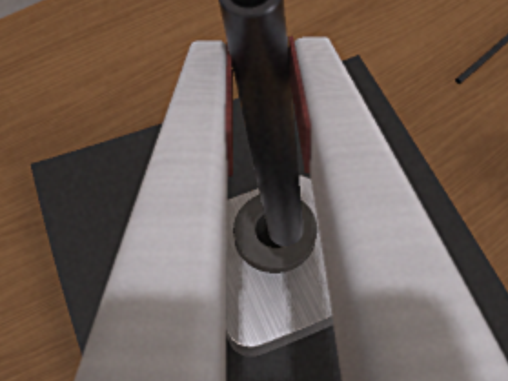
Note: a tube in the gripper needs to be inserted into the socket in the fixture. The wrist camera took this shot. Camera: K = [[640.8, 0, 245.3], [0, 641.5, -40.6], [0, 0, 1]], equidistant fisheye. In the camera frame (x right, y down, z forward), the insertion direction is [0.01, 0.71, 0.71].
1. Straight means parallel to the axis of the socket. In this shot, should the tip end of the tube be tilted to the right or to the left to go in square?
It should be tilted to the left.
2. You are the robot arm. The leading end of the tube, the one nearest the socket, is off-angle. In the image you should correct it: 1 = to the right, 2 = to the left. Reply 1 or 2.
2
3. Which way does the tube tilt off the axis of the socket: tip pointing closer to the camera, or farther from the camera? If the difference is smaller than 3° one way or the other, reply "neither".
neither
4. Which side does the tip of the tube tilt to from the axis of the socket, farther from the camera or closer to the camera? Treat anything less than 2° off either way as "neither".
neither
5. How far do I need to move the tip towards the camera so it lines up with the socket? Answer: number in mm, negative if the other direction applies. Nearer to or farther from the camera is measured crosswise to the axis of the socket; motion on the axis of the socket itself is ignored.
-8.3
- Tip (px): (285, 229)
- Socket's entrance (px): (275, 228)
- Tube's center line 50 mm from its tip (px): (275, 163)
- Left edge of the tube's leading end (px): (268, 228)
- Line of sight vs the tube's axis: 20°
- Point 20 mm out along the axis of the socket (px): (277, 207)
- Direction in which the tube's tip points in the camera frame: [0.10, 0.70, 0.71]
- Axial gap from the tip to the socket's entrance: 21.3 mm
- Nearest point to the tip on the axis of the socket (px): (277, 205)
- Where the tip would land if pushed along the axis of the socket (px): (283, 250)
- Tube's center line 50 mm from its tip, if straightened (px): (294, 161)
